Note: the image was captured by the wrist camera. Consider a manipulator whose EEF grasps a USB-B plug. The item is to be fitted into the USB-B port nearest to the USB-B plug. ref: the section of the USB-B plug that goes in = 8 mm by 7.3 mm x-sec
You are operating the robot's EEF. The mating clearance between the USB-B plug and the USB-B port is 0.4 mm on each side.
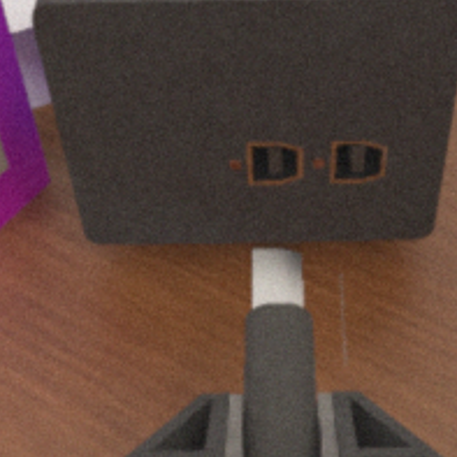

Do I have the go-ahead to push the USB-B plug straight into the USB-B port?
Yes. It's lined up and straight, so slide it straight in.
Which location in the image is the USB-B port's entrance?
(275, 163)
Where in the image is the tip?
(277, 264)
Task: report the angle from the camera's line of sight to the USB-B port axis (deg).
45
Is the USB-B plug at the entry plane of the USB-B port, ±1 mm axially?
no
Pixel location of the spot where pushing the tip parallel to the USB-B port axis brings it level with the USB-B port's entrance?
(275, 163)
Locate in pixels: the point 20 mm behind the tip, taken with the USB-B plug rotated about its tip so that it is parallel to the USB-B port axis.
(279, 375)
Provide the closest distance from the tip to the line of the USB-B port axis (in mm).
0.1
